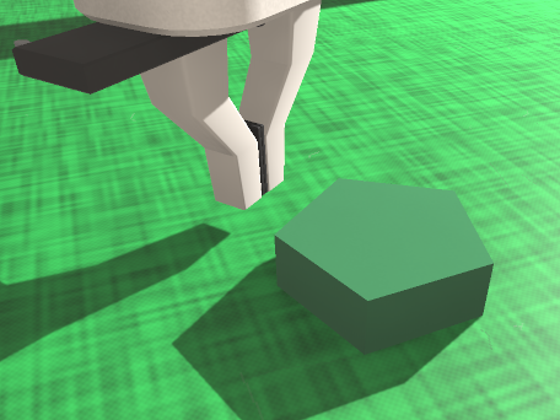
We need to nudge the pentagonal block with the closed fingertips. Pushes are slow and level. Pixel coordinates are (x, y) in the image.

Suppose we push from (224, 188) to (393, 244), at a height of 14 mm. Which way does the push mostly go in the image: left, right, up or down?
right

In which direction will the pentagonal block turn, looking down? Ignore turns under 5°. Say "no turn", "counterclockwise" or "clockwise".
no turn
